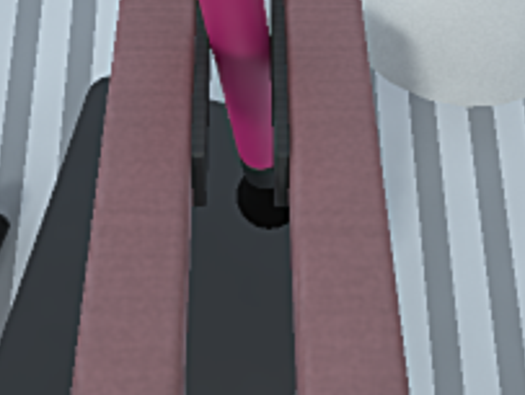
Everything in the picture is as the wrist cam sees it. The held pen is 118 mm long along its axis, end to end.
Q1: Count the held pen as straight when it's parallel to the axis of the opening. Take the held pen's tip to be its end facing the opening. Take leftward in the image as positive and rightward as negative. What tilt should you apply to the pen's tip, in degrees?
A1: 5°

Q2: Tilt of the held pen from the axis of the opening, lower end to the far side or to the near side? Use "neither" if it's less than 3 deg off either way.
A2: neither

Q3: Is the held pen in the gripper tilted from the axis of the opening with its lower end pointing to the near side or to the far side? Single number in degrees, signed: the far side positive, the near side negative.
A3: 2

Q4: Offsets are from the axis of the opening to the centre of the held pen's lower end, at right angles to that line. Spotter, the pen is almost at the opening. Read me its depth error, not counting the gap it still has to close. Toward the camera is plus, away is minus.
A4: +4.4 mm

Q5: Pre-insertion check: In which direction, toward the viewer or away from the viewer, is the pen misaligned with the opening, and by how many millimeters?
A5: Toward the viewer, 4.4 mm

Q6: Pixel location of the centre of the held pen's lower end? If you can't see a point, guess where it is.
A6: (266,167)

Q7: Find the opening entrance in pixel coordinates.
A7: (268,196)

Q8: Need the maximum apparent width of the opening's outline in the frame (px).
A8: 65 px

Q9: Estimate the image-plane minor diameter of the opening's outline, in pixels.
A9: 64 px

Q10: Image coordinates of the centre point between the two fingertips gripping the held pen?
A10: (240,11)

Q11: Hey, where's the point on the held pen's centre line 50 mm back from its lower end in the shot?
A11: (242,50)

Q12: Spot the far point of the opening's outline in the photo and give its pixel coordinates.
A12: (271,164)

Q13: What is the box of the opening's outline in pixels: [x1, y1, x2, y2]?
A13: [236, 164, 301, 228]

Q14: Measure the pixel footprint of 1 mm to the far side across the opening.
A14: 5.2

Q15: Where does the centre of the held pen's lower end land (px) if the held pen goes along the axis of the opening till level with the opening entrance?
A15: (262,219)
